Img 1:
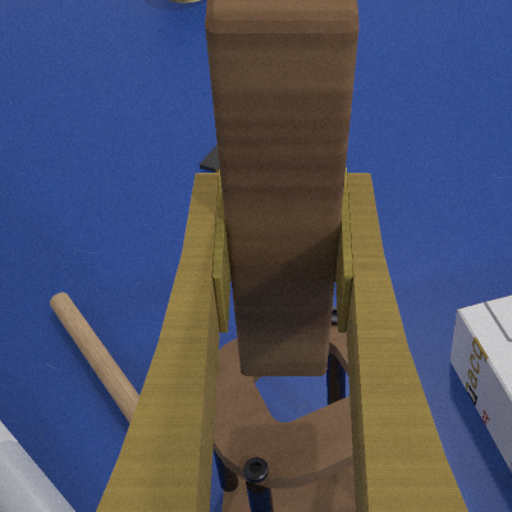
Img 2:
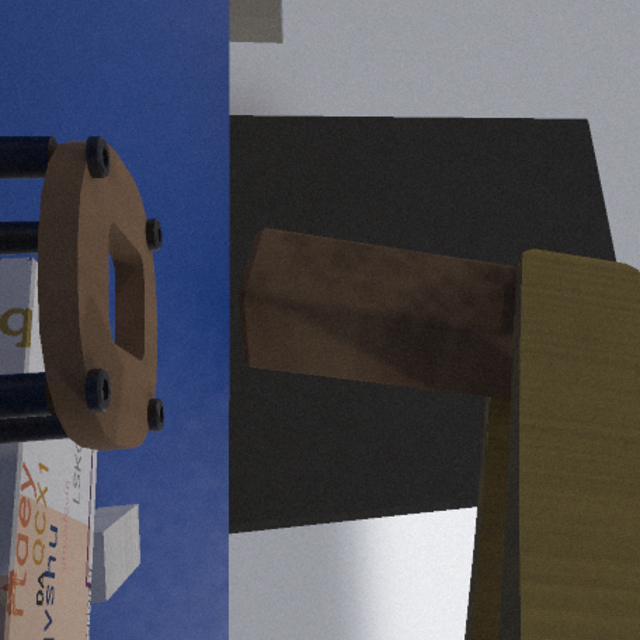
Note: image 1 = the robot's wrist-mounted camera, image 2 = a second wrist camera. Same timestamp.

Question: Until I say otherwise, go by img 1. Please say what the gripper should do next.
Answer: Tilt the held block's back end 2.5 degrees left and 11.5 degrees away from the camera, pivoting on its leading end. Turn it 25.2 degrees counterclockwise, as seen from its back end. Move the held block 4 mm right and 4 mm away from the camera. Then slide it straight in.
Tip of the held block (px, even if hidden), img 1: (283, 350)
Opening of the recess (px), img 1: (305, 380)
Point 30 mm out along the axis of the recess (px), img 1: (299, 288)
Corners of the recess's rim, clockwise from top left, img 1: (248, 371), (330, 337), (364, 389), (277, 427)
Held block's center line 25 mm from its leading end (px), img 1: (283, 286)
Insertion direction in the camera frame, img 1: [0.06, 0.75, 0.65]
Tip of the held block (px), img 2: (250, 297)
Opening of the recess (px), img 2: (128, 295)
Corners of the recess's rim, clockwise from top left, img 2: (108, 216), (144, 258), (145, 363), (109, 339)
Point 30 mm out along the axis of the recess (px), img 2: (349, 286)
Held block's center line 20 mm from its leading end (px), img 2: (396, 318)
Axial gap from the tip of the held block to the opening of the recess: 16 mm
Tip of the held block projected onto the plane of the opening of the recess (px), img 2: (118, 303)
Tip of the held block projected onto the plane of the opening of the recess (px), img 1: (287, 397)

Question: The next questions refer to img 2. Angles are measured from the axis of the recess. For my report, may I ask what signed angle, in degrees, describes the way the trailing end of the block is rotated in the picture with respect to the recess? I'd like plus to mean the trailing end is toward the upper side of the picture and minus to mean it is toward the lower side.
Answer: -10.9°

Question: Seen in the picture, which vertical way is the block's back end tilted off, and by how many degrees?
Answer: Down, 10.9°
